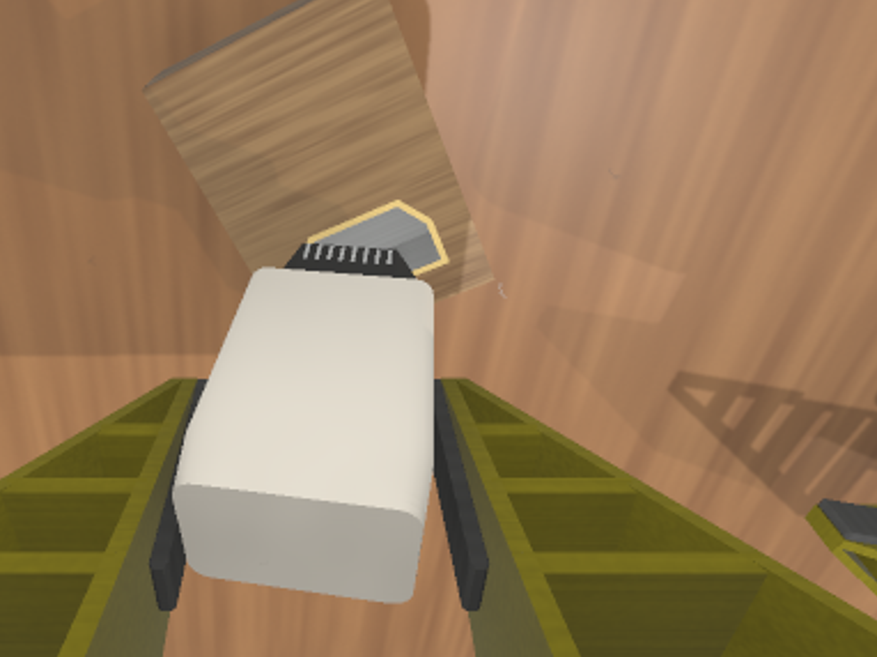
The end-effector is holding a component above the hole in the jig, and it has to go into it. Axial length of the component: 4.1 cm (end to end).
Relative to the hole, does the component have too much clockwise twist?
Yes.

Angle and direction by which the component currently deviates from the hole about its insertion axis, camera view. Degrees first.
25° clockwise

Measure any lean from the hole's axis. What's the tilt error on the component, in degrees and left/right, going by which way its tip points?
9° right

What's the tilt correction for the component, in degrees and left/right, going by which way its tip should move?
9° left

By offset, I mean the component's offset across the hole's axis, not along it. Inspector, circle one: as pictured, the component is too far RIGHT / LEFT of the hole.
Left

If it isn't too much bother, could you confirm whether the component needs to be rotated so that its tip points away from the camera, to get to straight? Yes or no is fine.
Yes

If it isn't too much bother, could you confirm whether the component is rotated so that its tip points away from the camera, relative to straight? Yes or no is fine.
No

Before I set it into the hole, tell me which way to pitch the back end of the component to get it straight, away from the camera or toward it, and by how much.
Toward the camera by 4°
